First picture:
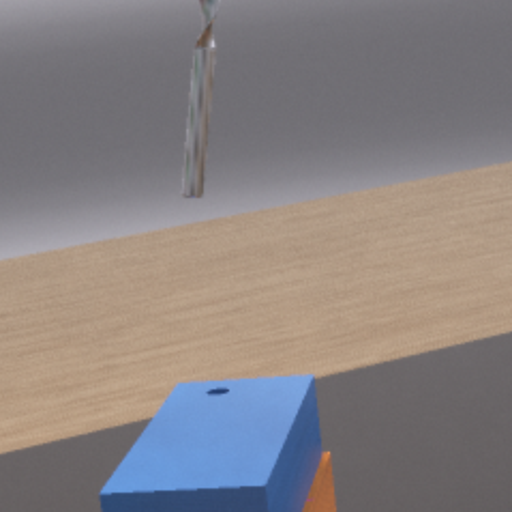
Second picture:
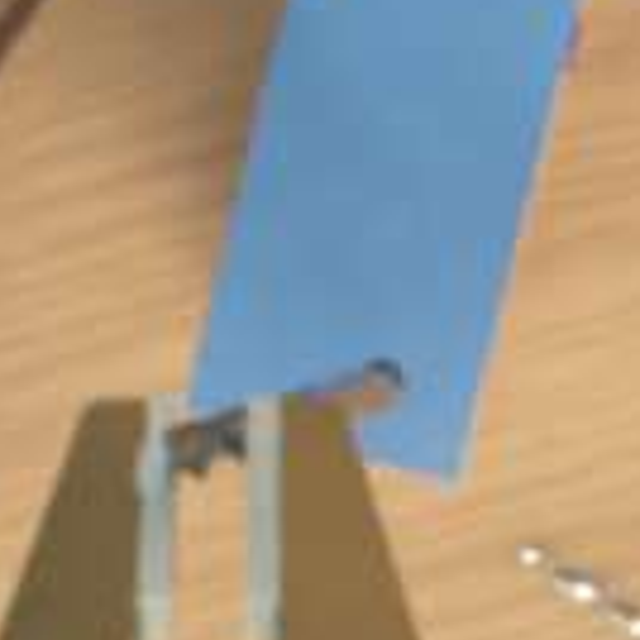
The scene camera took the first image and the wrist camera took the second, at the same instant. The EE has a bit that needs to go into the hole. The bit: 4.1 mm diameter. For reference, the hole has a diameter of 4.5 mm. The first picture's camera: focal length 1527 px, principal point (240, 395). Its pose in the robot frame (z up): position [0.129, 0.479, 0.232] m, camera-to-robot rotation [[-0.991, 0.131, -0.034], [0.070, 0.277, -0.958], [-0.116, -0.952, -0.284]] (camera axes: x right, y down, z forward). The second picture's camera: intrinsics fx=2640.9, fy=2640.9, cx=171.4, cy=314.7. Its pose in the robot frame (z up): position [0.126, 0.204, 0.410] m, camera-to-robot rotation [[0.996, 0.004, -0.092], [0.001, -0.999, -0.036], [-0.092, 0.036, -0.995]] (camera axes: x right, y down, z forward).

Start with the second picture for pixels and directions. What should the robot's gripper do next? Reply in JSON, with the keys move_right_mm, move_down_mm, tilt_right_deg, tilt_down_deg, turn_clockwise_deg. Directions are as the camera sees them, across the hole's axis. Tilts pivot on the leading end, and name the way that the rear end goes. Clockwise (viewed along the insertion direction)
{"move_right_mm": -0.3, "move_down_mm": 1.8, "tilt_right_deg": 12, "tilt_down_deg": -1, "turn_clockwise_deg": 0}
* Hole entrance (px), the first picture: (217, 391)
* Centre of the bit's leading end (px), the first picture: (191, 196)
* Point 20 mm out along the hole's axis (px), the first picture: (205, 293)
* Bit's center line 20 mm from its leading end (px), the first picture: (201, 89)
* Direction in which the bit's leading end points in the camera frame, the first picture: [-0.10, 0.96, 0.26]
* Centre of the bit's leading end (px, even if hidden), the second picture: (377, 390)
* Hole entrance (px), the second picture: (380, 382)
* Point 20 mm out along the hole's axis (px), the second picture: (377, 396)
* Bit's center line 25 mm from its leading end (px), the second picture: (302, 415)
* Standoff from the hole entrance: 39.3 mm
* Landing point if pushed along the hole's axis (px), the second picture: (383, 364)
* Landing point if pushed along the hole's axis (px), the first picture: (216, 394)
